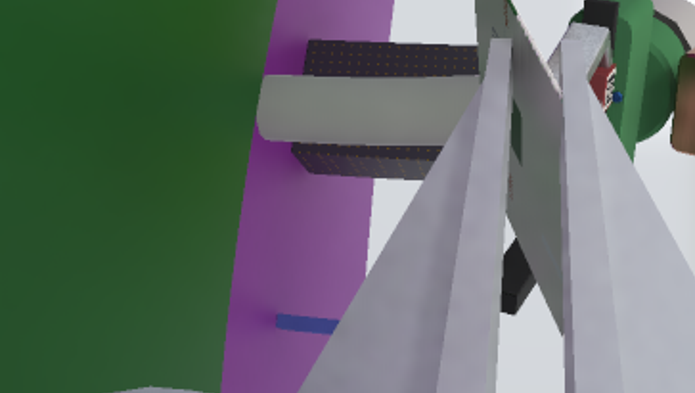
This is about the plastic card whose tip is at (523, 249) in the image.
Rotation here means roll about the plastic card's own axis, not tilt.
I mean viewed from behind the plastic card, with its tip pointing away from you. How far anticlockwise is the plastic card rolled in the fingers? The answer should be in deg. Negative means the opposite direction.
23

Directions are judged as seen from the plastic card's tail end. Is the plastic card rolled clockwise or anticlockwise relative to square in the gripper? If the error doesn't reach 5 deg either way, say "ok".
anticlockwise
